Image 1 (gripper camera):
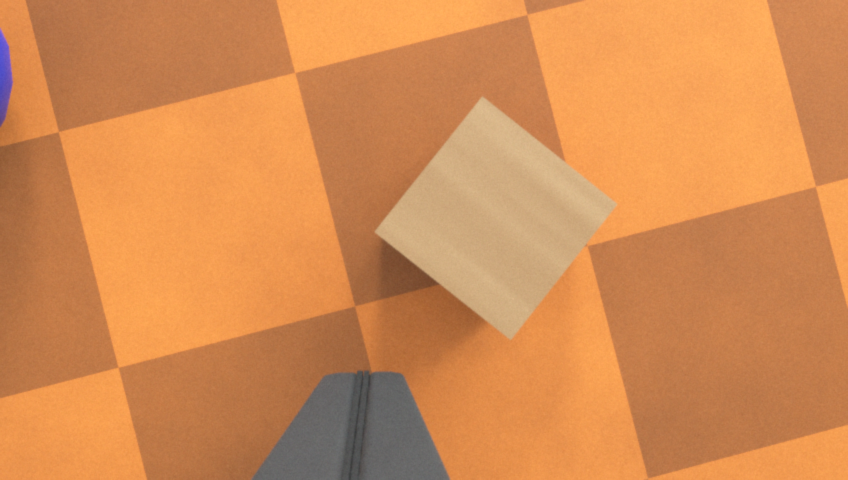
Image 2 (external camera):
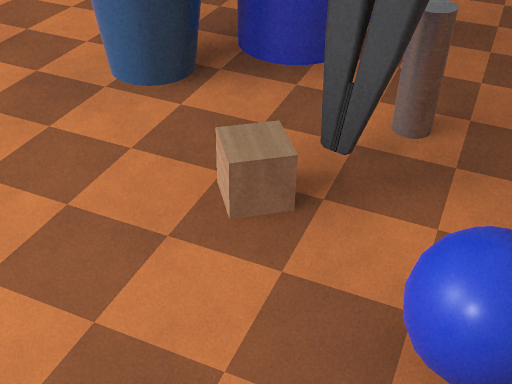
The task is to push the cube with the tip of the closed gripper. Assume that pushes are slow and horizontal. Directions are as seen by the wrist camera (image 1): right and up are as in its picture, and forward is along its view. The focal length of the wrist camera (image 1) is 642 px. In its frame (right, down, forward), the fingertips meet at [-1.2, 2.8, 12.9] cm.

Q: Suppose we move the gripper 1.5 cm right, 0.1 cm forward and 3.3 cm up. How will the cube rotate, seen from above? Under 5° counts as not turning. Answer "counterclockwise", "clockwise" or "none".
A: clockwise
